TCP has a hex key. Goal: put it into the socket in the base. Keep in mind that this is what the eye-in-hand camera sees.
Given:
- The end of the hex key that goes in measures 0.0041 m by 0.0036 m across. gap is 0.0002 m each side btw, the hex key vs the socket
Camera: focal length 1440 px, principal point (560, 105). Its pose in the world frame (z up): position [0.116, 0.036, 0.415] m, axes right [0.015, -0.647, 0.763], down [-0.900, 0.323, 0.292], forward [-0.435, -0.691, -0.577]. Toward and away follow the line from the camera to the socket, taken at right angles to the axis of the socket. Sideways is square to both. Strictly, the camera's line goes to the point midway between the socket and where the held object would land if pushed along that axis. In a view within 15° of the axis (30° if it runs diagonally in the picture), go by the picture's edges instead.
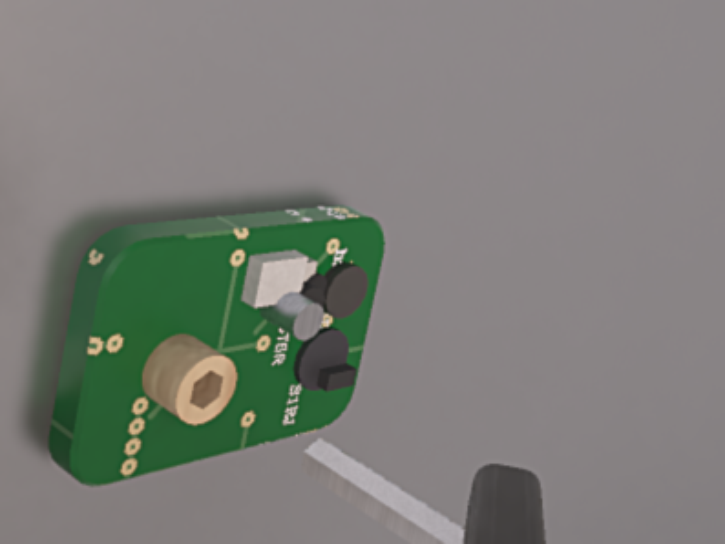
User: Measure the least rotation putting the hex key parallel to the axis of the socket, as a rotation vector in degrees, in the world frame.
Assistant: [0, 0, 0]

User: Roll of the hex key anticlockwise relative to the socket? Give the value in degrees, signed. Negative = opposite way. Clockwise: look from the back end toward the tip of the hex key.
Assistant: +2

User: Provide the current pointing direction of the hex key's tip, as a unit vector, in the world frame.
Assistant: [0.00, 0.00, -1.00]

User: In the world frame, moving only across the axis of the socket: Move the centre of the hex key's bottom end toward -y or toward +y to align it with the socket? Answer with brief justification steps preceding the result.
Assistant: Move toward the bottom of the picture ≈ 0.4 mm, along [-0.61, 0.80, 0.00]
Move away from the viewer ≈ -0.7 mm, along [-0.80, -0.61, 0.00]
y: 0.4 × 0.8 + -0.7 × -0.61 = 0.7 mm
Answer: +y
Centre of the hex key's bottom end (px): (314, 455)
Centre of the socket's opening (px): (206, 389)
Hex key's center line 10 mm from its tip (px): (383, 500)
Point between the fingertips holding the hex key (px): (494, 535)
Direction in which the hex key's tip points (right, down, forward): [-0.76, -0.29, 0.58]
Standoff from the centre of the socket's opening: 16.2 mm
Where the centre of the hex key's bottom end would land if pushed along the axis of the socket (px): (212, 389)
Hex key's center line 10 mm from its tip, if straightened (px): (383, 500)
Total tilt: 0°
